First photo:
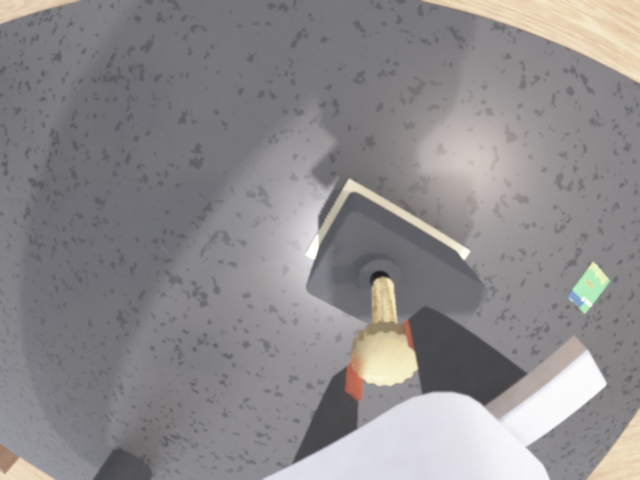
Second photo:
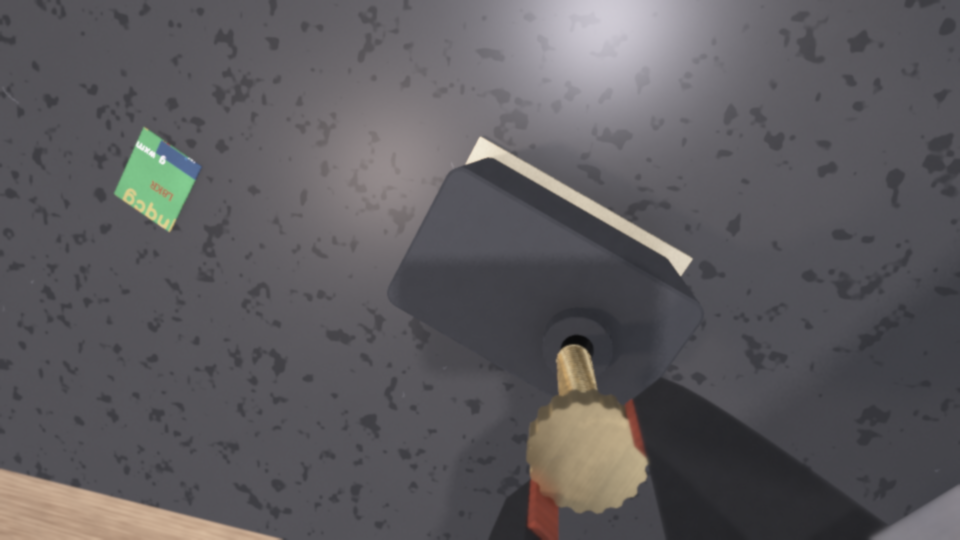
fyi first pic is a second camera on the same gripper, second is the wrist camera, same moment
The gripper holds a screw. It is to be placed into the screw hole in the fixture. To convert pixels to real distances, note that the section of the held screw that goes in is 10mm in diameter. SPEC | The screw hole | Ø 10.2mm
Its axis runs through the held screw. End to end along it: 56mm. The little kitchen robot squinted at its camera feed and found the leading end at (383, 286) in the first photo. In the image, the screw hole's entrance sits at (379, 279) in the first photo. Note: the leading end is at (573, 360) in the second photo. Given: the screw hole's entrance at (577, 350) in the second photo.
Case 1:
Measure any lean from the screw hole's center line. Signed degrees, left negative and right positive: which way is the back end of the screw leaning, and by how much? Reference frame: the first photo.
-3.2°
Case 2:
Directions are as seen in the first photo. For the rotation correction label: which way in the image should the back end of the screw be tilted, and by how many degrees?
Right, 3.2°
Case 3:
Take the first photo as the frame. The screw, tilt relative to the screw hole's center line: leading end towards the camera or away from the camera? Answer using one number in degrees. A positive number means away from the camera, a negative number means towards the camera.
-2.0
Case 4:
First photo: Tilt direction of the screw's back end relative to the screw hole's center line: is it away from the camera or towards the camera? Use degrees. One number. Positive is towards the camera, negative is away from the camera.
-2.0
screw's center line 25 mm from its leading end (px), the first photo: (384, 313)
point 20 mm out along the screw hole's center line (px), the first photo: (382, 297)
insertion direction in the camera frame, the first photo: [0.09, -0.29, 0.95]
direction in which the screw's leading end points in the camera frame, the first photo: [0.14, -0.33, 0.93]
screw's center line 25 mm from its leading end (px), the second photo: (578, 395)
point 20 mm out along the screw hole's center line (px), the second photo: (577, 378)
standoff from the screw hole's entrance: 8 mm
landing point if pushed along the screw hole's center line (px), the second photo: (573, 350)
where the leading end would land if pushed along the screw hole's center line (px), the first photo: (381, 279)
